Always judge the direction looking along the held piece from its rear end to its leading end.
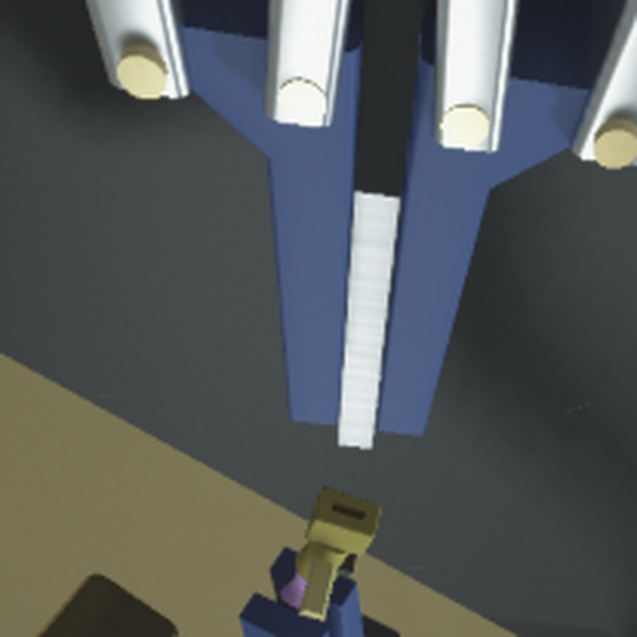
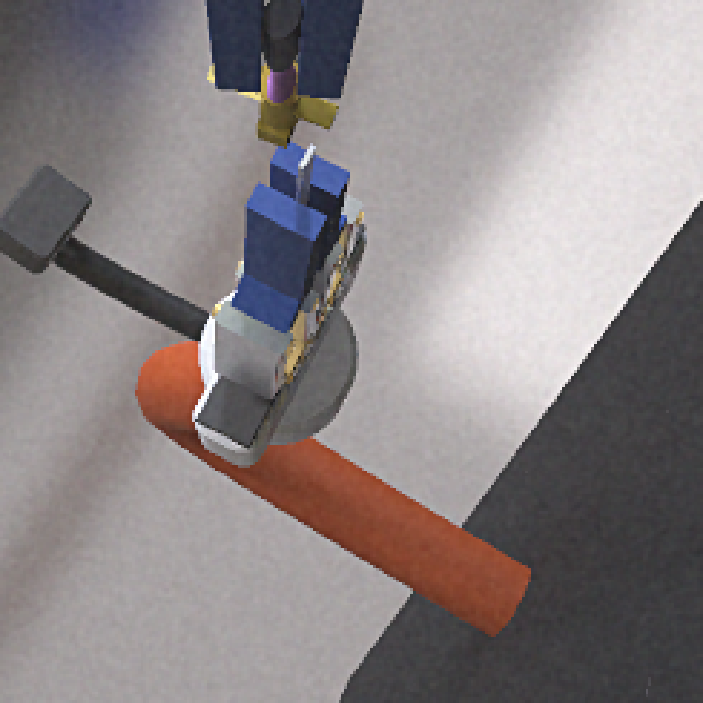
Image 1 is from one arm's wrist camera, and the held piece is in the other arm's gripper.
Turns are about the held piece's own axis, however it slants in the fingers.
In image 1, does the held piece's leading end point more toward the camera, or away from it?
toward
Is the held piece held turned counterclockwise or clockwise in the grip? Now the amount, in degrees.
clockwise, 17.8 degrees
